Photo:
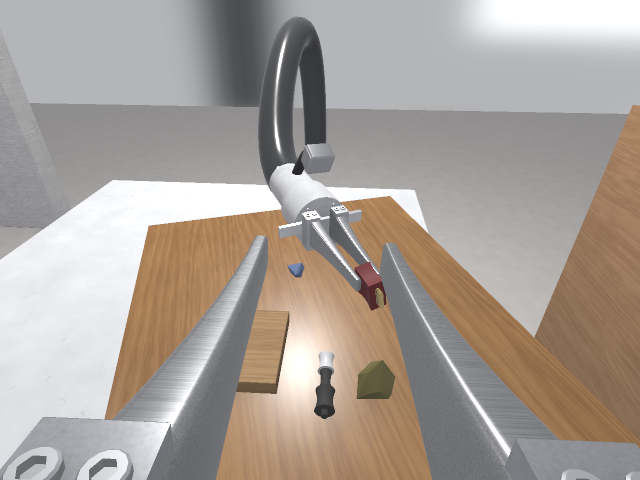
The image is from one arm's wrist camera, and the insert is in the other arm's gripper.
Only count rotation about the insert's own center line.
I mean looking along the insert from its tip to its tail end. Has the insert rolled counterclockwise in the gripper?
Yes

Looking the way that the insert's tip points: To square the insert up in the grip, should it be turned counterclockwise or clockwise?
Counterclockwise

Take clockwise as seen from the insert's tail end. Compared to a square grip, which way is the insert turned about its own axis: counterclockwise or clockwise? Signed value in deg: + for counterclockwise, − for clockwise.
-11
